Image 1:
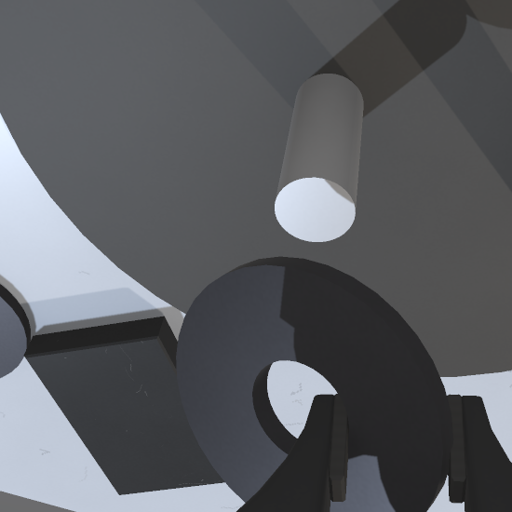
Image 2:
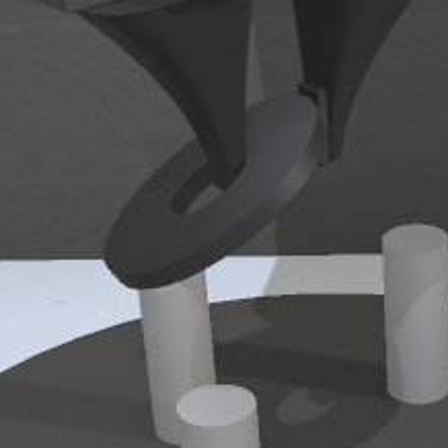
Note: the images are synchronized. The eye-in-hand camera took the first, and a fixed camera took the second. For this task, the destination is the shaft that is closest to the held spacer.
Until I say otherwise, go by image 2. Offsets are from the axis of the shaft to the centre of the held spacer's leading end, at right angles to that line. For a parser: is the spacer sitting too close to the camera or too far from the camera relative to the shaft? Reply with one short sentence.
It is too close to the camera.

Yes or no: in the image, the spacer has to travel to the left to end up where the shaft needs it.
Yes

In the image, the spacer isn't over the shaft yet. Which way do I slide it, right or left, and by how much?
Left, 4.6 mm

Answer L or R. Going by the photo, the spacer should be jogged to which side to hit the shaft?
L

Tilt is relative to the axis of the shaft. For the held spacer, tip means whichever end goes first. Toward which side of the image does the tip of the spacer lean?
Right

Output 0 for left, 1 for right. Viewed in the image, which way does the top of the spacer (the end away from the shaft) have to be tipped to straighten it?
1

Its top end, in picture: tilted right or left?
left
